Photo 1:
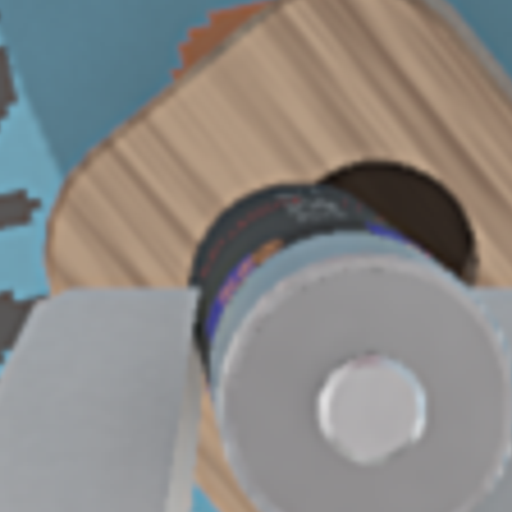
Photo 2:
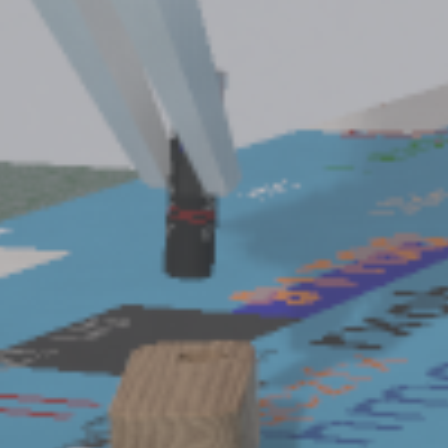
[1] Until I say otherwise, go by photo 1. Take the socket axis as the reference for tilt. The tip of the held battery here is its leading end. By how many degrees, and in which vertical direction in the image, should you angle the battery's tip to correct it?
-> 3° up
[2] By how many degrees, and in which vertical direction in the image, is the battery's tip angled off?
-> 3° down
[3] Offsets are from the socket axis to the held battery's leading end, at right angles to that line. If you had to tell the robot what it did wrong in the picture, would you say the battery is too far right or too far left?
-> I'd say it's too far left.
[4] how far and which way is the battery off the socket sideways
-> 3.5 mm left
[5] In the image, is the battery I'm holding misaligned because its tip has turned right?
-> No
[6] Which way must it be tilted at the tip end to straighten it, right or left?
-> right
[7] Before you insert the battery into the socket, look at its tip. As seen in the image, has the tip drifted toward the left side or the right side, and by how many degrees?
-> The left side, 6 degrees
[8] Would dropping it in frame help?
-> Yes
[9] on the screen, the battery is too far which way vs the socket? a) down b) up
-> b
